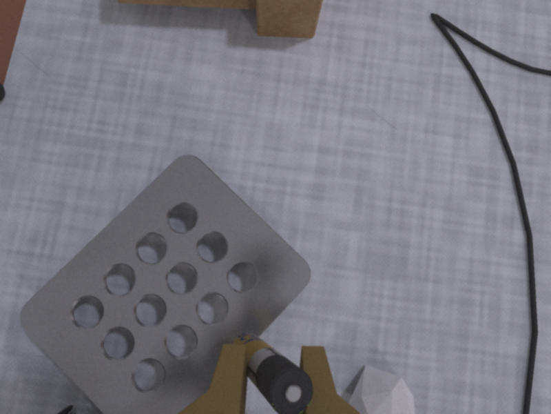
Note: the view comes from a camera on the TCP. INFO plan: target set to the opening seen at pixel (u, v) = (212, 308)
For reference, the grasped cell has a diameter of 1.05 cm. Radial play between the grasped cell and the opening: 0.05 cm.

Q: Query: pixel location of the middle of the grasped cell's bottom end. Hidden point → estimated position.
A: (246, 348)

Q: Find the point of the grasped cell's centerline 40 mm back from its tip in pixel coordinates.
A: (286, 386)

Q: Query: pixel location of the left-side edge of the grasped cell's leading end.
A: (231, 349)

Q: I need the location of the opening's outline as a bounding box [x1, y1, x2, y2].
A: [197, 293, 227, 324]

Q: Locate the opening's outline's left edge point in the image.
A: (197, 308)

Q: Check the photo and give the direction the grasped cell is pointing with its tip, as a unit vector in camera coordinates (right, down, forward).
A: [-0.30, 0.13, 0.94]

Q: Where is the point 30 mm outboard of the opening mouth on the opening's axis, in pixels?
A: (199, 320)

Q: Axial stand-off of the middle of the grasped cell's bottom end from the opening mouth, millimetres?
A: Can't tell exactly from nearly end-on: probably 9 to 25 mm. A side view would help.

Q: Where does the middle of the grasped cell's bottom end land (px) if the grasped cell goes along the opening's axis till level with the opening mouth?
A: (248, 336)

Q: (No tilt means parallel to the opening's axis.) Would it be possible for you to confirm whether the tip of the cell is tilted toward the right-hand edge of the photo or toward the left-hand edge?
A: It is tilted toward the left-hand edge.

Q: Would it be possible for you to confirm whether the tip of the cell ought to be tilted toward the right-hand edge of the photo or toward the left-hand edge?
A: It ought to be tilted toward the right-hand edge.

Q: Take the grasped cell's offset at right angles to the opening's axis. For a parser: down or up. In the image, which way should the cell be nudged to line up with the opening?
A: up

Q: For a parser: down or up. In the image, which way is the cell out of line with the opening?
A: down
